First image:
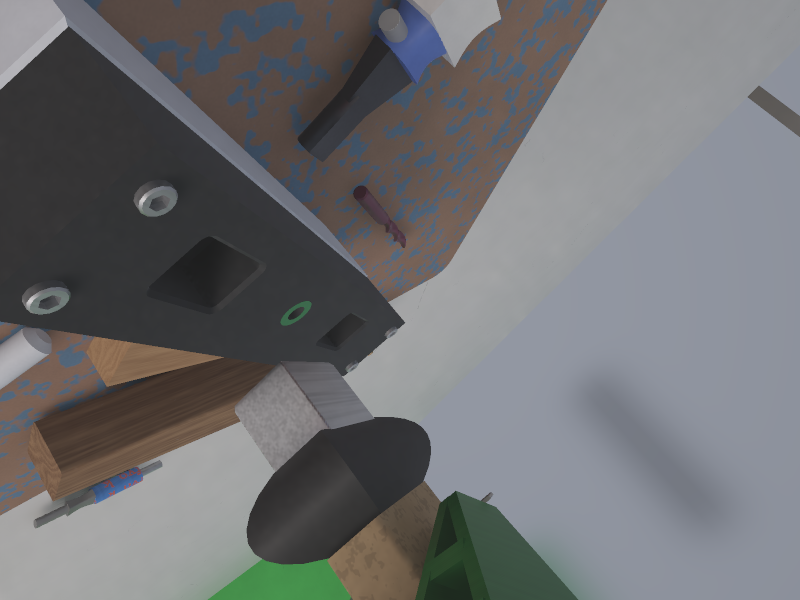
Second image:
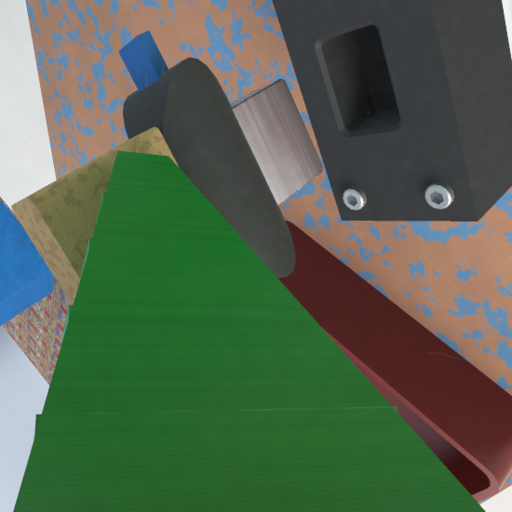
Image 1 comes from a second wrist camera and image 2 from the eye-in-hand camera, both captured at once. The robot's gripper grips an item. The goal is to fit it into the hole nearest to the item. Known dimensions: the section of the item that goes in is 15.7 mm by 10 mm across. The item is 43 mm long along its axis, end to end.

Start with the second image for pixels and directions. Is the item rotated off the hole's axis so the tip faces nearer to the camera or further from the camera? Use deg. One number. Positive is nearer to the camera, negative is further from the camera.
1

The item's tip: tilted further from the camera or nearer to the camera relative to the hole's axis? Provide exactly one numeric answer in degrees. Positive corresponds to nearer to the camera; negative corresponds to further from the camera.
1

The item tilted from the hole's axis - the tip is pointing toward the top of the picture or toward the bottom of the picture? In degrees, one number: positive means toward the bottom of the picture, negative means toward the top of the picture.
-1

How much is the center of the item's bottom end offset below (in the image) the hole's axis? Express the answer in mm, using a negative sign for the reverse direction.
0.2

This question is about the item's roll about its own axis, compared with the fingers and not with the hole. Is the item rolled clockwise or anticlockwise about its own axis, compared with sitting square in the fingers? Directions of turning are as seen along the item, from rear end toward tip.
Clockwise

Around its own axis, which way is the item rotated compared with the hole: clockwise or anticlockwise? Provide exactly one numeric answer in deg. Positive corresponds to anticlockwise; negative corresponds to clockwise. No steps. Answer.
7

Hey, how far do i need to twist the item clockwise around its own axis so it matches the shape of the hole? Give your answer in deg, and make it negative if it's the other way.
7

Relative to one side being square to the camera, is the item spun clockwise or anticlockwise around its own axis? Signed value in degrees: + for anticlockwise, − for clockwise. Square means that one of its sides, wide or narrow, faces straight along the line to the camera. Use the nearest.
-11

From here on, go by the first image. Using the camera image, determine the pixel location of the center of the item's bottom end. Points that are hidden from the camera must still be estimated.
[285, 382]

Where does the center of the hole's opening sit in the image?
[212, 278]

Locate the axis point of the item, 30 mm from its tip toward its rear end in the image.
[411, 556]

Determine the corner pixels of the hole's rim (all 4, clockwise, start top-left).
[148, 292], [208, 237], [264, 267], [214, 312]

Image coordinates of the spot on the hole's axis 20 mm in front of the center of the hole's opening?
[281, 374]

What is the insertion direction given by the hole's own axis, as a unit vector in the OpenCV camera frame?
[-0.62, -0.73, 0.28]

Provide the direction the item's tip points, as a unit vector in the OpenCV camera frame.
[-0.62, -0.72, 0.30]

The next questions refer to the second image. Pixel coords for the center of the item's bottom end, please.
[283, 131]

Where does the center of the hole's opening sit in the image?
[357, 83]

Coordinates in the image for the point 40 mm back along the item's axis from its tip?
[84, 264]

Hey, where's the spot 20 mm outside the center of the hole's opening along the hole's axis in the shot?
[287, 127]

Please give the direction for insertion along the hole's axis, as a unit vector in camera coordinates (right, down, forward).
[0.71, -0.52, 0.47]

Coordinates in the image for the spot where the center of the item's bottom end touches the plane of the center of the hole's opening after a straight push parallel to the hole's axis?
[358, 84]

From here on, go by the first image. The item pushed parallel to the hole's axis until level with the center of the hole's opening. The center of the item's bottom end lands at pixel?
[210, 279]
